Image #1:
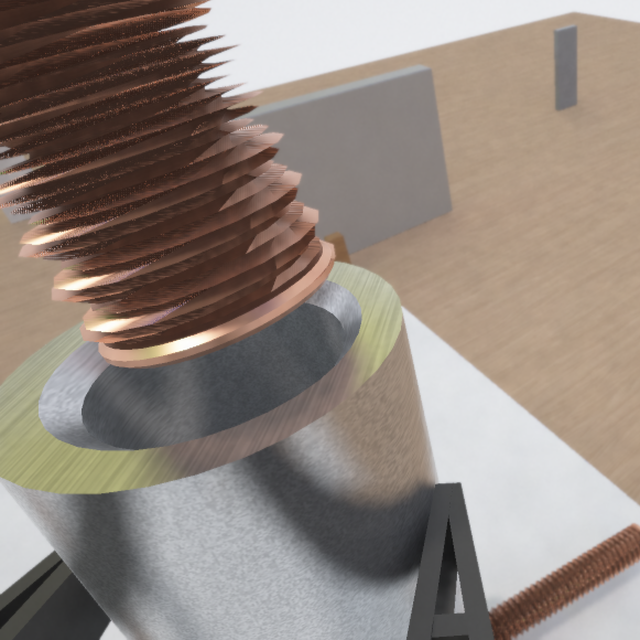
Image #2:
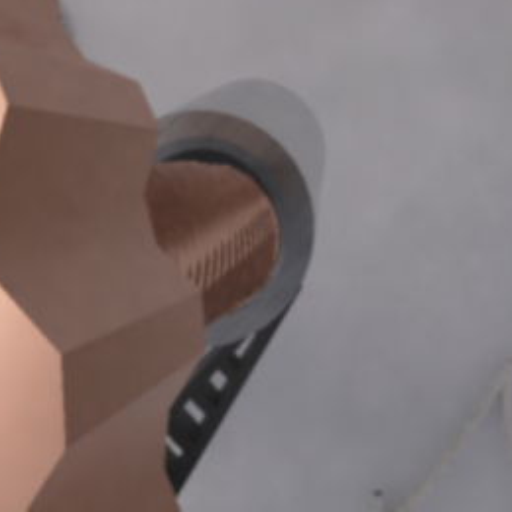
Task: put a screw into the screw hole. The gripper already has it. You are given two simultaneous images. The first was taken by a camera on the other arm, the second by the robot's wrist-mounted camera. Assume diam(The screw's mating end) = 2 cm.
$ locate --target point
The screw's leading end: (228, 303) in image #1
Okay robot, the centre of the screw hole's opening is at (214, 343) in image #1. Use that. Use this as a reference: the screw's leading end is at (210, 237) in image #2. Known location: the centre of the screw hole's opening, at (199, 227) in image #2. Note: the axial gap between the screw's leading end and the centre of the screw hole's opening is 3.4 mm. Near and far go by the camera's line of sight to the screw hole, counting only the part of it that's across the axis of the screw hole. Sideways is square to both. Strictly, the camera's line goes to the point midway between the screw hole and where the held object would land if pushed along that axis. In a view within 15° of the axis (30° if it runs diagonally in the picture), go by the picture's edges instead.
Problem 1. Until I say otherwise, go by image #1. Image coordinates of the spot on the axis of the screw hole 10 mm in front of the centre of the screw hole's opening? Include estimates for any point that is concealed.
(168, 239)
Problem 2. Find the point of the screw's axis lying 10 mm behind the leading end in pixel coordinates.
(164, 193)
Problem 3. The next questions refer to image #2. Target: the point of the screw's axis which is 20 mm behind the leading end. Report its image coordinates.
(172, 247)
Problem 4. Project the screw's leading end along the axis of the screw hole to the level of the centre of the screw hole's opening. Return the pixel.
(214, 232)
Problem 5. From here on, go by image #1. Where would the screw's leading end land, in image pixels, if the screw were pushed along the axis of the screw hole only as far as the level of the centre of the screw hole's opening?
(241, 335)
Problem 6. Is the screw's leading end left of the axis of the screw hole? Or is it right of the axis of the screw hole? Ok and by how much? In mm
2.2 mm right
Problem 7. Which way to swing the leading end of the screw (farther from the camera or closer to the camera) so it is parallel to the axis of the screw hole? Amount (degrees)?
7° farther
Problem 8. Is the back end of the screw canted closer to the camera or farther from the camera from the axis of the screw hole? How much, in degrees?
7° farther
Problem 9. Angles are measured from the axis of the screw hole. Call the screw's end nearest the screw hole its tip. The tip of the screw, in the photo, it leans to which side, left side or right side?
right
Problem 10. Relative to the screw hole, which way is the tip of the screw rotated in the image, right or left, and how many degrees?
Right, 8 degrees
